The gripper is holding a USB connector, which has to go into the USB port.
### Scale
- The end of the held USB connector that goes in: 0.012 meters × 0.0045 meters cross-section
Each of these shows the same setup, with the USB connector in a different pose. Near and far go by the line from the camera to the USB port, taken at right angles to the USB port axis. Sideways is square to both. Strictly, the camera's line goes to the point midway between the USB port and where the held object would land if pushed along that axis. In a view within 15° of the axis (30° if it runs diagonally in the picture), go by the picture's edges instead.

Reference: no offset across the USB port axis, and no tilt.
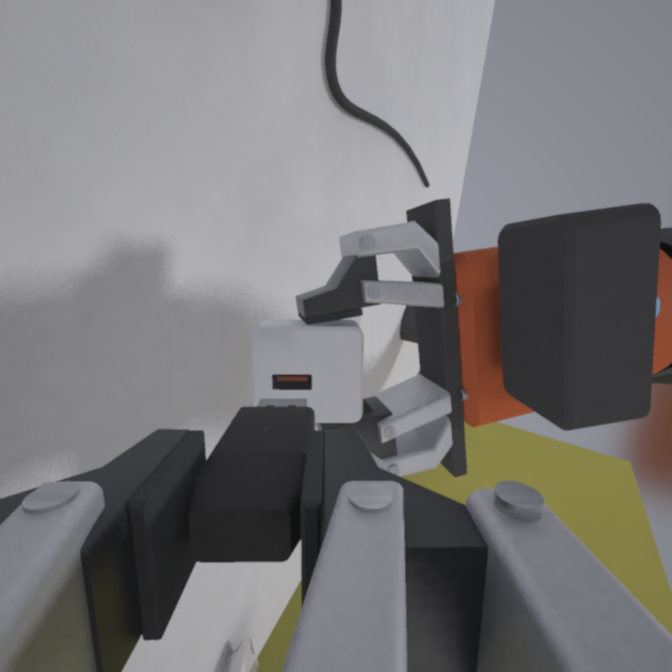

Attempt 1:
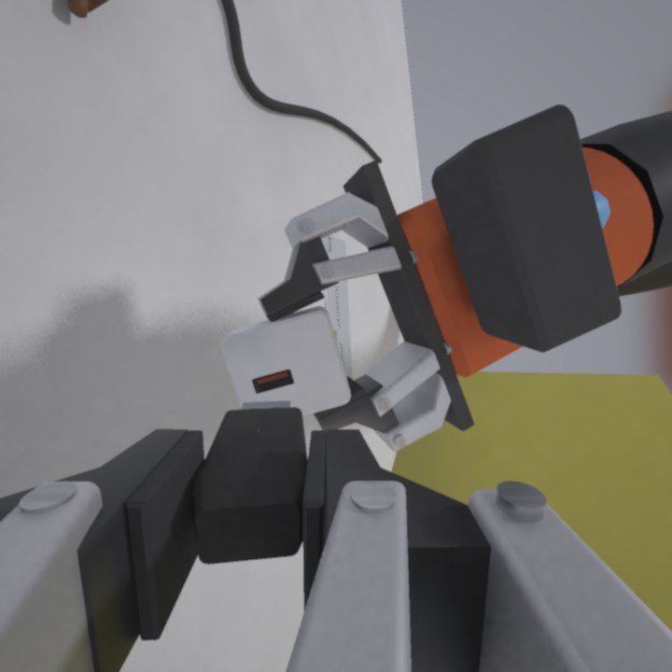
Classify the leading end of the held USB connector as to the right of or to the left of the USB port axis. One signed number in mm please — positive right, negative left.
1.3
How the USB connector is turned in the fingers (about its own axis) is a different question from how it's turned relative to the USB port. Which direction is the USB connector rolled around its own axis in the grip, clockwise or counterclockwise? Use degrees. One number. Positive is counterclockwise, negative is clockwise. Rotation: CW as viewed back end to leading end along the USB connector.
0
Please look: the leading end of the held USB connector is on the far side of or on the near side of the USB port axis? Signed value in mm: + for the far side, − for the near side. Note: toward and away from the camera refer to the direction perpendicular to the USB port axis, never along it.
0.7
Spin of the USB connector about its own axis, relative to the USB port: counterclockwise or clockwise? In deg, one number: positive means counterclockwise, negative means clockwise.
-16

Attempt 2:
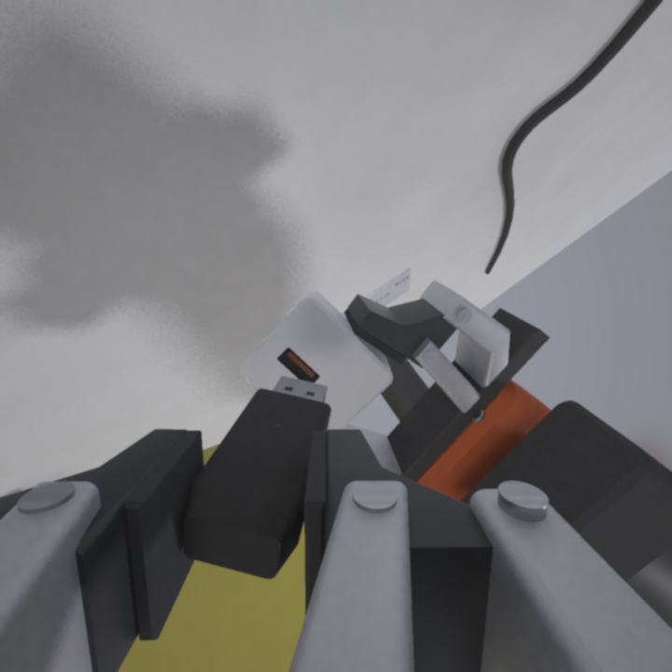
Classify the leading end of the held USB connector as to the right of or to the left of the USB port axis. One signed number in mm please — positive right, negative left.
3.0
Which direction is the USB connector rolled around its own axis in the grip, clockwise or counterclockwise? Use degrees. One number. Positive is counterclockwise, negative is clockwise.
-10
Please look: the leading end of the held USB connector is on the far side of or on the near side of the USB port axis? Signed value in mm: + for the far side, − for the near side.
0.6
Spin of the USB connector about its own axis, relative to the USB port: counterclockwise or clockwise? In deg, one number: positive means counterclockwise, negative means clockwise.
33

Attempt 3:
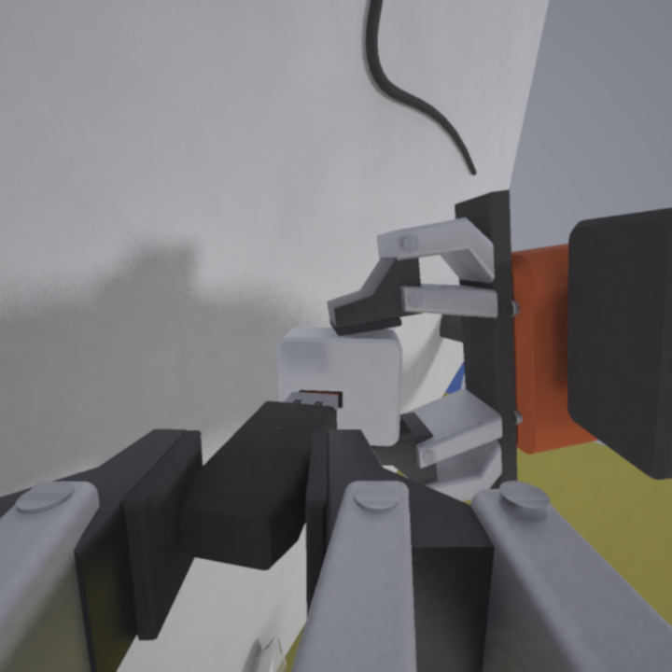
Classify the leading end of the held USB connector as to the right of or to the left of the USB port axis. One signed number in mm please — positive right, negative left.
-1.3
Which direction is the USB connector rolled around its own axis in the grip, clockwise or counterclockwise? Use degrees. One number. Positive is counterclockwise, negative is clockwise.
1
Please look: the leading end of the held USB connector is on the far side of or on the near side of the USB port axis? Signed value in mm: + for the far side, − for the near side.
-3.0
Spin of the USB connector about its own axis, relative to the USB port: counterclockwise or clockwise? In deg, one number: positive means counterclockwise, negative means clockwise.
1

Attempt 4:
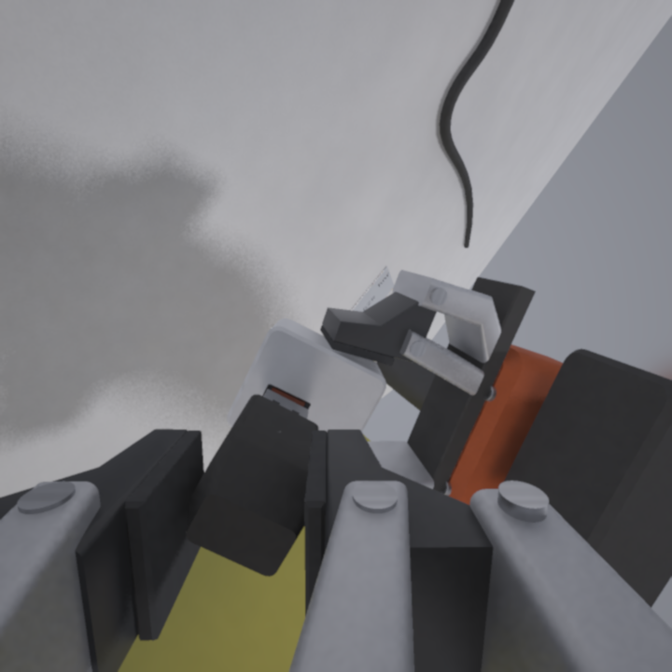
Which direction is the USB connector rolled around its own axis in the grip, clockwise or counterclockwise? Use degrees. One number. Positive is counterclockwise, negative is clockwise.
-29
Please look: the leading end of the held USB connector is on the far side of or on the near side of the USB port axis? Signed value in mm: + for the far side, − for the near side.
0.2
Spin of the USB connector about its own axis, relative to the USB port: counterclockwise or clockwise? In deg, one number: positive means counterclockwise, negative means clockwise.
-2

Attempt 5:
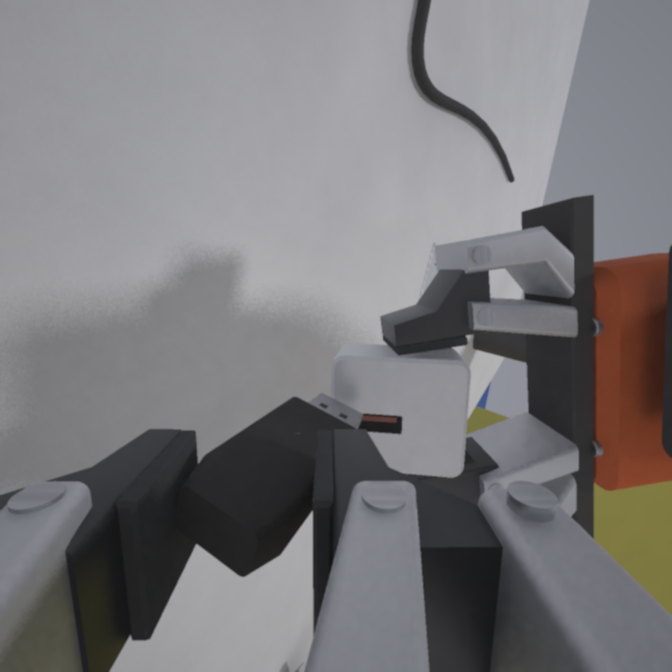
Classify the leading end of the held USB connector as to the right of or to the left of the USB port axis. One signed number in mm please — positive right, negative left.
-10.1
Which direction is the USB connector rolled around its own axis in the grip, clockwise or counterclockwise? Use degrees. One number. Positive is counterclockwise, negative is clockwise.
-19
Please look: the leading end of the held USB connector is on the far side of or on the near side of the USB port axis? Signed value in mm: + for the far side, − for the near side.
-2.8
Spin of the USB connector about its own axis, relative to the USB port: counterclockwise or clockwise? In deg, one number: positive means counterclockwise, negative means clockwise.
-19

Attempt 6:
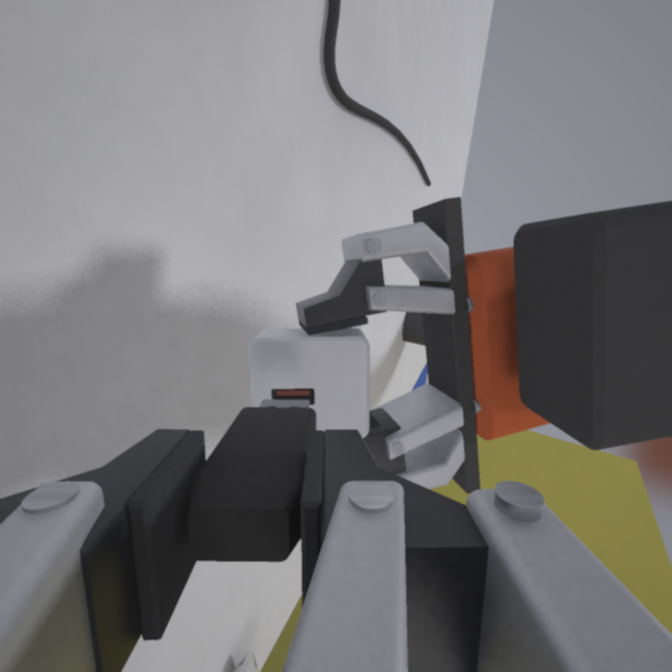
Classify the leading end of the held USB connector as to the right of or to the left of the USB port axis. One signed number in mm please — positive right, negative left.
-0.9
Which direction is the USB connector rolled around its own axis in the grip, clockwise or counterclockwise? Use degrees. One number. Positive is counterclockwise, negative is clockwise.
0
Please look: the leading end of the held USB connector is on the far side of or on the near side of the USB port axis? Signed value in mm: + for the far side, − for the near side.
-1.2
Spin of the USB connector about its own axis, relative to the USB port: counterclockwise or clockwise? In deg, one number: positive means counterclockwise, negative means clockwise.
-1

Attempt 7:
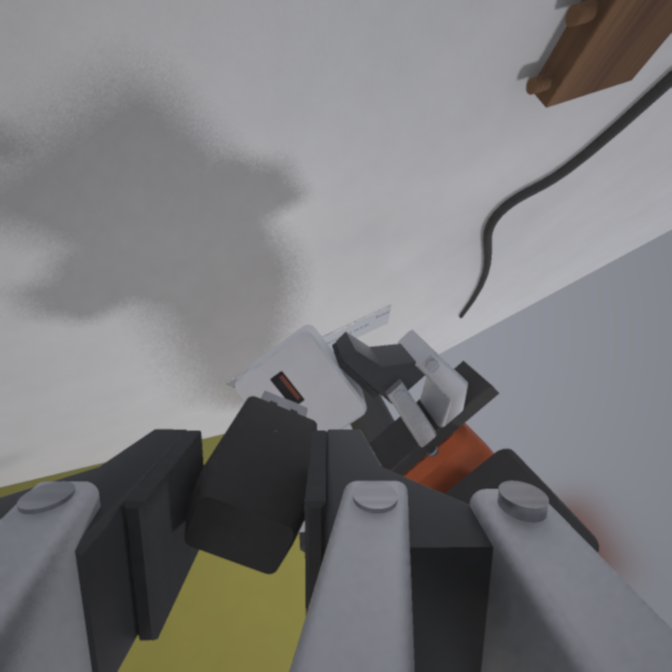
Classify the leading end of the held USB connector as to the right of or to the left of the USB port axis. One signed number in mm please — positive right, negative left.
0.5
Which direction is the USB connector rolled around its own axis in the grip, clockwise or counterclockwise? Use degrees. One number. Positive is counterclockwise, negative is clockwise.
-23
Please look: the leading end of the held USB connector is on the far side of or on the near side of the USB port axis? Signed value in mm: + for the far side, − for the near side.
-4.3
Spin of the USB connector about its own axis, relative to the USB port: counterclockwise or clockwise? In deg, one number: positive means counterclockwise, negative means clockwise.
30
